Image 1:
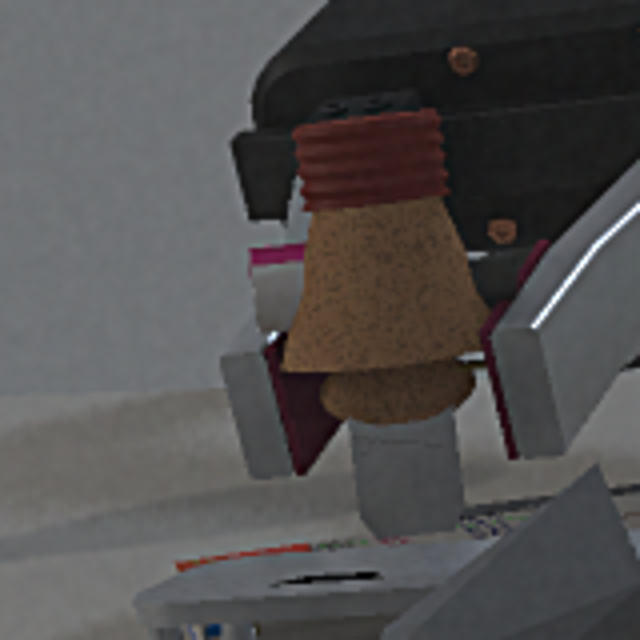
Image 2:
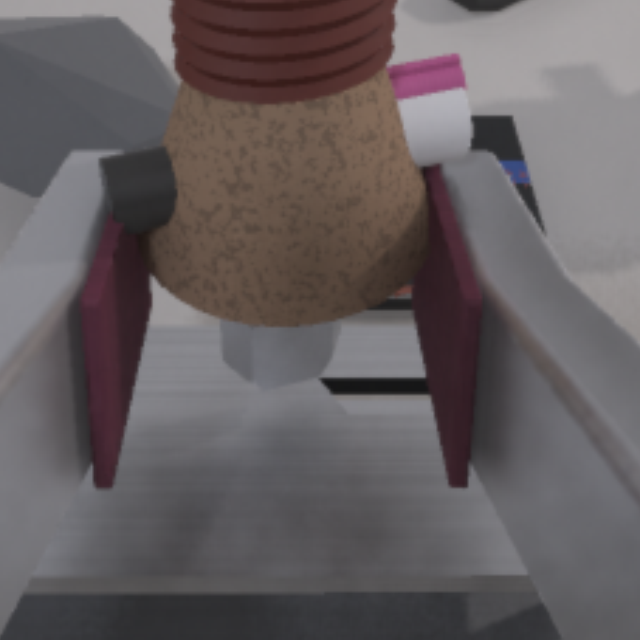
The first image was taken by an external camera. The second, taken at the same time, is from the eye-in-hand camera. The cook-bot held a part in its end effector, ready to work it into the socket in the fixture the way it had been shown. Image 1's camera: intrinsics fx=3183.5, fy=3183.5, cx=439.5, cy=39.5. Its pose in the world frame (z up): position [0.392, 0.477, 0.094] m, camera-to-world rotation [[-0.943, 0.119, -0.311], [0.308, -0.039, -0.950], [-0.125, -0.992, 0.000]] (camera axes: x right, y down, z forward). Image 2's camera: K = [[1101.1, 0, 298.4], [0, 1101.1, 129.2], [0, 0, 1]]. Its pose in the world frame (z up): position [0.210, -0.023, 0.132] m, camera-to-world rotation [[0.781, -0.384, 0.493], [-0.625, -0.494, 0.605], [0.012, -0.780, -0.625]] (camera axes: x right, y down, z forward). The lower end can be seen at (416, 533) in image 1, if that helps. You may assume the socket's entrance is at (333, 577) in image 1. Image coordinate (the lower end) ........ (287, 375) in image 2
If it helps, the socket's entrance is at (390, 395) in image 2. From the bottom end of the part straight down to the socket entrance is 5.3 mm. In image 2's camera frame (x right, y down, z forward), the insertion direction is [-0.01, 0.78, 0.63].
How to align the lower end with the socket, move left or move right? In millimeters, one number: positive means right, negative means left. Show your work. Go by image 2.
Lower end at (287, 375), socket at (390, 395)
Gap along the axis ≈ 5.3 mm
Pushed straight in, it lands at (287, 402)
Its miss has a component of 102.6 px left
Scale that way ≈ 7.99 px/mm
Offset = 102.6 / 7.99 = 12.8 mm
Answer: 12.8
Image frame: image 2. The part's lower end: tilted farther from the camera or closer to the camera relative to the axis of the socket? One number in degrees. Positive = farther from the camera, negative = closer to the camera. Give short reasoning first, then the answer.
Lower end at (287, 375)
50 mm back along its center line: (285, 27)
If it were straight, that would be at (290, 32)
The difference has a component of 4.2 px farther from the camera
At about 5.96 px/mm, that's 4.2 / 5.96 = 0.7 mm
Its back end leans asin(0.7 / 50) = 1° that way, so its lower end points closer to the camera
Answer: -1
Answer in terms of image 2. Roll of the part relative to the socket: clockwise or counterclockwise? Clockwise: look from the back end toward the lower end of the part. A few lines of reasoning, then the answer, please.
Across its lower end, its midline runs from (245, 386) to (328, 364)
Matched to the socket, that would run from (243, 375) to (331, 374)
So it's rolled about 18° counterclockwise
Answer: counterclockwise
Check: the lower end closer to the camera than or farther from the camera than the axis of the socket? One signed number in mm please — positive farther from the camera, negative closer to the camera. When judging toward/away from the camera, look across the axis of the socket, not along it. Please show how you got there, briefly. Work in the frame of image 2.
Image 2: lower end at (287, 375), socket at (390, 395)
Image 1: lower end at (416, 533), socket at (333, 577)
Let g be the gap along the axis, d the offset away from image 2's camera, and s the offset to the right in image 2
s ≈ -12.8 mm
In image 2 it looks 0.9 mm out along the axis: 0.62 g + 0.79 d + 0.06 s = 0.9
In image 1 it looks 4.6 mm out along the axis: 0.99 g - 0.14 d + 0.08 s = 4.6
Solving: g = 5.4 mm, d = -2.1 mm
Answer: -2.1
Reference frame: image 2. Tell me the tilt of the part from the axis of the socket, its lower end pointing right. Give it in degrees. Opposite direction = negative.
1
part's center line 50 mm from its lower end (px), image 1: (373, 183)
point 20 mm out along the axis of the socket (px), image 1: (316, 439)
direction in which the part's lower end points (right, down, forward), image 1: [0.12, 0.99, 0.02]
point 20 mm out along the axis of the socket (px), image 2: (401, 285)
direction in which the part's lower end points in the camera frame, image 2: [0.00, 0.79, 0.61]
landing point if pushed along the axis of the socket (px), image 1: (420, 570)
